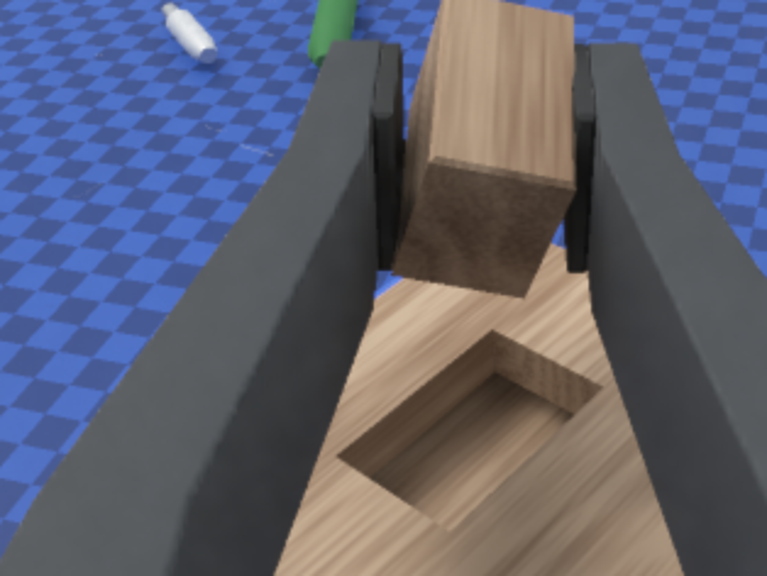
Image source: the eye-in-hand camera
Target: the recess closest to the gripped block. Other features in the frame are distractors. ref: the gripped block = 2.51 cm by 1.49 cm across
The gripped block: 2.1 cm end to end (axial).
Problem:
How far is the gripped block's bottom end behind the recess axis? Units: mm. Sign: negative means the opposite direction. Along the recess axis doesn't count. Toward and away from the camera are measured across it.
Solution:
7.7

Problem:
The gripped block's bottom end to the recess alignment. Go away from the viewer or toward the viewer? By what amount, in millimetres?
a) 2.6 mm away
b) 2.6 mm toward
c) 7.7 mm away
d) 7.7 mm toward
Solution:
d
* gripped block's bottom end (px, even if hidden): (463, 200)

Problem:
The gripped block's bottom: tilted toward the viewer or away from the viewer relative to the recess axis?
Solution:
away

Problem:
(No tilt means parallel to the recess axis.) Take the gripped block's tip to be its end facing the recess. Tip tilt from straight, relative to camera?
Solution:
19° away from the camera.
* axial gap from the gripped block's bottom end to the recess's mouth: 26.9 mm
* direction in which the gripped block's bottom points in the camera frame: [-0.24, 0.66, 0.71]

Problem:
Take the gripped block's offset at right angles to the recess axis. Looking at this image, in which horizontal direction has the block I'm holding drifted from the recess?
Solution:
To the right.

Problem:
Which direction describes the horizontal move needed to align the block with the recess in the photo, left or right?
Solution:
Left
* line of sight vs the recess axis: 46°

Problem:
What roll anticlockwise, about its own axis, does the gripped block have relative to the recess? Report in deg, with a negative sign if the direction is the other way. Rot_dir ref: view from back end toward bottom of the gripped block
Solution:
40
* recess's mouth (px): (472, 420)
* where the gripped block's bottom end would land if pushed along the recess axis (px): (477, 376)
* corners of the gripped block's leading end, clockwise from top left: (413, 112), (523, 134), (518, 296), (395, 275)

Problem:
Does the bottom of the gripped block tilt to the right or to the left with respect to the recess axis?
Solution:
left
